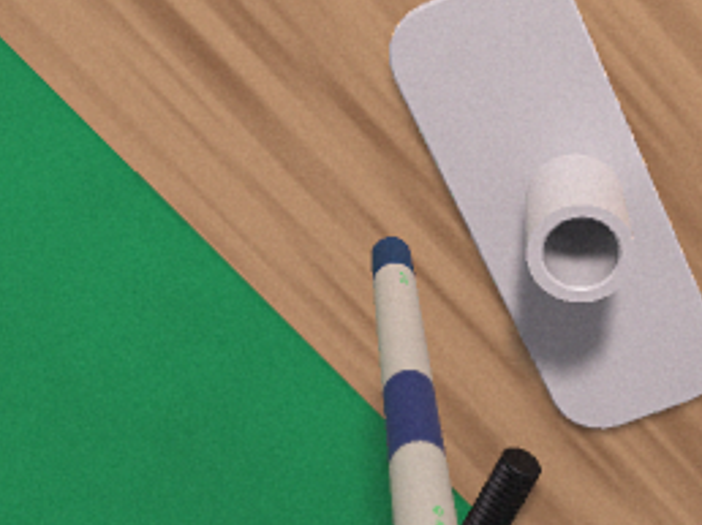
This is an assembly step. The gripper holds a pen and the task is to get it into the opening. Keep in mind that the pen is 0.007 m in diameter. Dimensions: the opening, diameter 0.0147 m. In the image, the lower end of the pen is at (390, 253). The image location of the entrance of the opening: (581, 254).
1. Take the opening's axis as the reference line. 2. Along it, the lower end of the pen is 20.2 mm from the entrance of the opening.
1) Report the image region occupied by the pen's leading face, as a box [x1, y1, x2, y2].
[376, 240, 404, 266]
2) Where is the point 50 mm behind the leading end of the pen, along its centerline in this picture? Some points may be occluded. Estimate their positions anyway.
(407, 385)
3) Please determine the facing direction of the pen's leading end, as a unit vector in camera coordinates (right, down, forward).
[-0.10, -0.26, 0.96]
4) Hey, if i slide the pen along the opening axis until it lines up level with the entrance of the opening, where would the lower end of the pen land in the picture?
(399, 205)
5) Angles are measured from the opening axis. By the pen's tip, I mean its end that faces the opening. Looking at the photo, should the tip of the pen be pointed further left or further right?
It should be pointed further right.
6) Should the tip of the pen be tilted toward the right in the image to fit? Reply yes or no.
yes
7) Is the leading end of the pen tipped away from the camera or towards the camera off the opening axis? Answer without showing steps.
away
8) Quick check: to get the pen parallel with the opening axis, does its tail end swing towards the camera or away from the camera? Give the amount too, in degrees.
away, 5.7 deg
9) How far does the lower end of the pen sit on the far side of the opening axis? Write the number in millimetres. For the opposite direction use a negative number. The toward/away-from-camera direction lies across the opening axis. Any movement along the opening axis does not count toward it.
-9.1
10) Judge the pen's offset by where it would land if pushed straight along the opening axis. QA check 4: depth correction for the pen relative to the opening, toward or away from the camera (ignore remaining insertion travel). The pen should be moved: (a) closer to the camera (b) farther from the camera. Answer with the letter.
b
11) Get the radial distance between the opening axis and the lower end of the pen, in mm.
36.0 mm
